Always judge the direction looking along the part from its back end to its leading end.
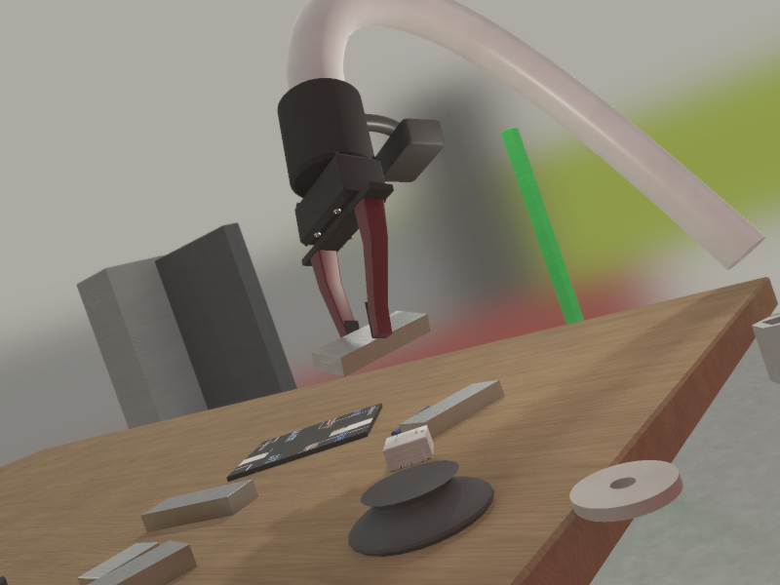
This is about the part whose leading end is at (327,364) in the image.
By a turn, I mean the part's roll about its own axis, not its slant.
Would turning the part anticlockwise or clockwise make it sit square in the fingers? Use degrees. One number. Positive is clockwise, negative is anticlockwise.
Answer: 31
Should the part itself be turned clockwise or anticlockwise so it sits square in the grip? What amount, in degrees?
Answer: 31° clockwise
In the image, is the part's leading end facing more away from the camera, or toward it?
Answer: Toward
